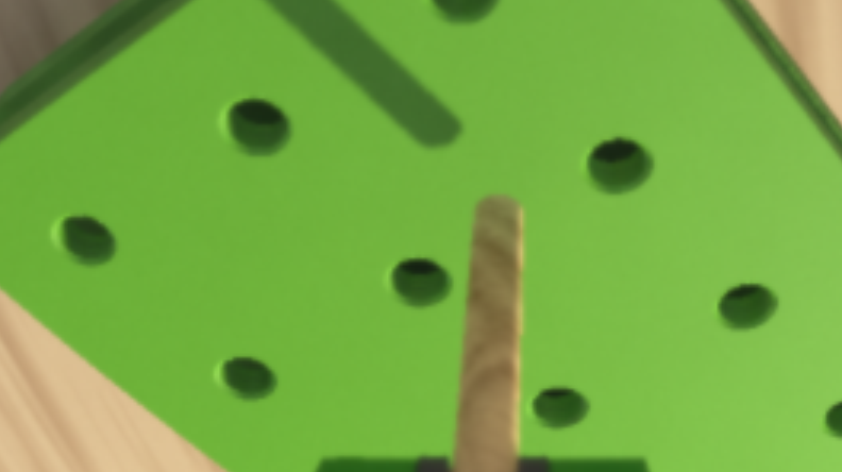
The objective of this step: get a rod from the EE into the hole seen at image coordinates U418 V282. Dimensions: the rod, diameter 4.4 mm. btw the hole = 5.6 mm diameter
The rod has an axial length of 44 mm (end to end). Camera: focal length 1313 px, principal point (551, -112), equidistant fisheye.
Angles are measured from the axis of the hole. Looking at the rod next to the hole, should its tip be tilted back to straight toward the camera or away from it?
Its tip should be tilted back toward the camera.

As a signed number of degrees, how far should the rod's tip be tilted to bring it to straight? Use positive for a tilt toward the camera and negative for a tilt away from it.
+6°

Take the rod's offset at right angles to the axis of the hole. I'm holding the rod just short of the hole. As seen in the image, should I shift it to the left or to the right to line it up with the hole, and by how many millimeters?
To the left, 7 mm

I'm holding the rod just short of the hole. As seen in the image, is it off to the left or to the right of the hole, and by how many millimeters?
To the right, 7 mm

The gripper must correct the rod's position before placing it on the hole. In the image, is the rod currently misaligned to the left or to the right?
To the right

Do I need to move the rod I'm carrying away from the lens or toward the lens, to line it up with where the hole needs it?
I need to move it away from the lens.

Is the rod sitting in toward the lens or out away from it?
in

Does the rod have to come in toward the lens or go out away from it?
out

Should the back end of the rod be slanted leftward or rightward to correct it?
It should be slanted rightward.

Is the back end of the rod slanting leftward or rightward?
It slants leftward.
